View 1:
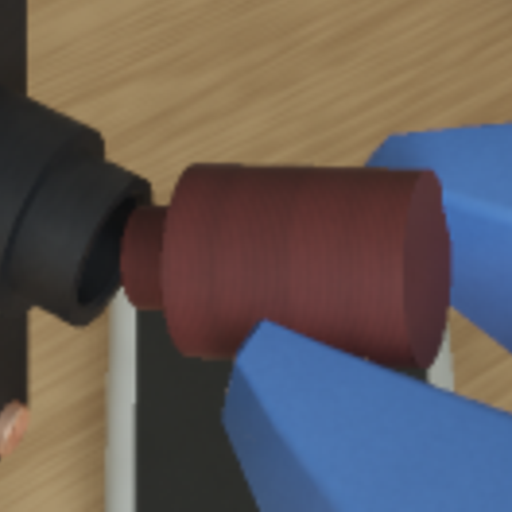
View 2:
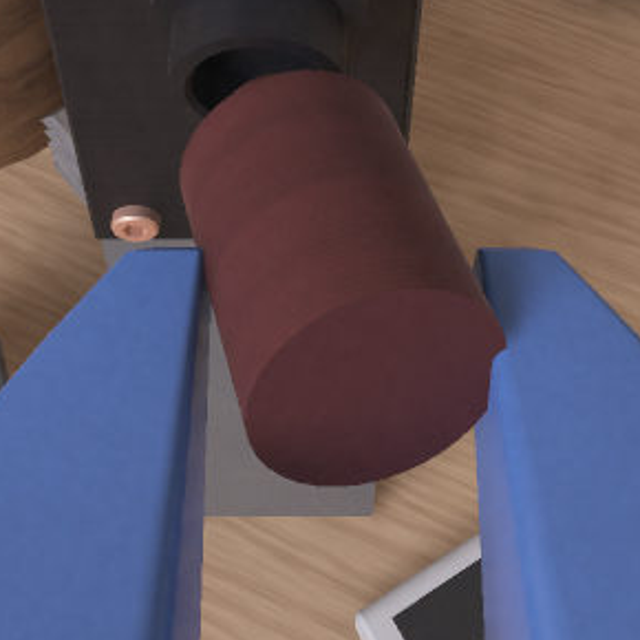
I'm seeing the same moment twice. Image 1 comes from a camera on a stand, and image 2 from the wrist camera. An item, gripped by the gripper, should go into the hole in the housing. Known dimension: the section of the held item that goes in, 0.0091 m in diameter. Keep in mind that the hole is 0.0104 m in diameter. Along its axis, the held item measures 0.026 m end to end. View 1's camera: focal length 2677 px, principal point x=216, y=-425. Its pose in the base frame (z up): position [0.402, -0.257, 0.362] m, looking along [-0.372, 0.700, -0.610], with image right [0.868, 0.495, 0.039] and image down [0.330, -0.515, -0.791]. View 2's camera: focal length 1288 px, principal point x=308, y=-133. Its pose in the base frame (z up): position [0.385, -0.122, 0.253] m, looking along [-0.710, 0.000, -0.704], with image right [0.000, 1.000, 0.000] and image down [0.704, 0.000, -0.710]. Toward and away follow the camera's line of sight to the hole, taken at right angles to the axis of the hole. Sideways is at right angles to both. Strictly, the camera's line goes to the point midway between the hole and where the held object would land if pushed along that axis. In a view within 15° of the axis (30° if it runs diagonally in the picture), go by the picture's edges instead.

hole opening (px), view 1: x=111, y=252
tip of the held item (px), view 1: x=138, y=256
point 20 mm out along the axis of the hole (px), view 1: x=310, y=351
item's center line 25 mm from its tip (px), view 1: x=411, y=267
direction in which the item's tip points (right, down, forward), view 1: [-0.95, 0.05, 0.32]
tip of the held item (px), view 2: x=273, y=117
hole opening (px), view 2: x=257, y=91
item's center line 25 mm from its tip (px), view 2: x=371, y=372
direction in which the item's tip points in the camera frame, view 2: [-0.27, -0.46, 0.85]
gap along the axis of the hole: 2.0 mm
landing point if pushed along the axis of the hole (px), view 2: x=273, y=96
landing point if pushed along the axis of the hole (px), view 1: x=119, y=247
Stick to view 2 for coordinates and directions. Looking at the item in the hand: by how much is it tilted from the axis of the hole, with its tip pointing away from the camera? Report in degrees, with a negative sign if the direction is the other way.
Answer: +17
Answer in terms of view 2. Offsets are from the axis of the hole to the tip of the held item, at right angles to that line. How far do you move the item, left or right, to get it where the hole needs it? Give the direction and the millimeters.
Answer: 1.3 mm left
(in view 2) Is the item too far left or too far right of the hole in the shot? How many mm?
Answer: Right, 1.3 mm
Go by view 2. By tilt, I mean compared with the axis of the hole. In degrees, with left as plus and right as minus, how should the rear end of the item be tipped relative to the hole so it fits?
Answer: +15°
